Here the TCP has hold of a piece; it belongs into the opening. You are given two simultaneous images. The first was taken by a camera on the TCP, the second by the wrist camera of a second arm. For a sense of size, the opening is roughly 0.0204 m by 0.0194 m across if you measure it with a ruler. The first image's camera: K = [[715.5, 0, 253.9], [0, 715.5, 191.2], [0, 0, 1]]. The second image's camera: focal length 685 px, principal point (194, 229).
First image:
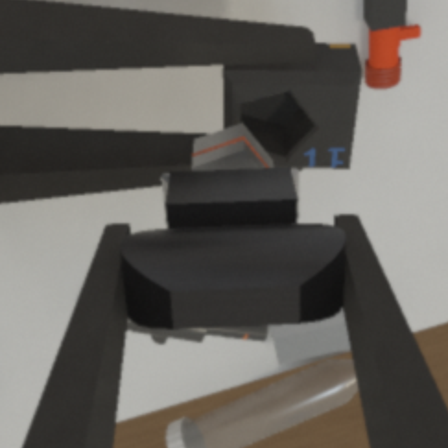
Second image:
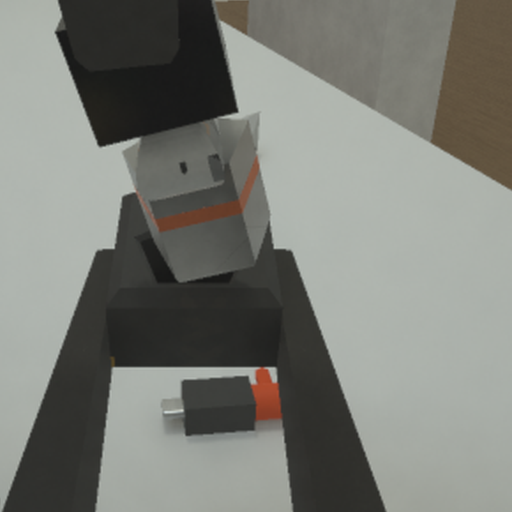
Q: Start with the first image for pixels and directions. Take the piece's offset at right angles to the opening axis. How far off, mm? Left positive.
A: 11.1 mm
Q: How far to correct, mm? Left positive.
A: -11.1 mm
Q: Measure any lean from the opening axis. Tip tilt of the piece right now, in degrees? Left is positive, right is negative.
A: +2°
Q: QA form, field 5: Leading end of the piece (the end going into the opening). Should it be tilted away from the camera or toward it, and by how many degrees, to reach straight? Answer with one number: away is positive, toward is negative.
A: -15°
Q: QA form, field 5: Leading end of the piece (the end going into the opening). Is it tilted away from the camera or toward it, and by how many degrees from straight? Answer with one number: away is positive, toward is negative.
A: 15°
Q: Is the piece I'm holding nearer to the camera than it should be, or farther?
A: It's farther than it should be.
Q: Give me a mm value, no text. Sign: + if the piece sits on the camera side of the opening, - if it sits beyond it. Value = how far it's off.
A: -3.3
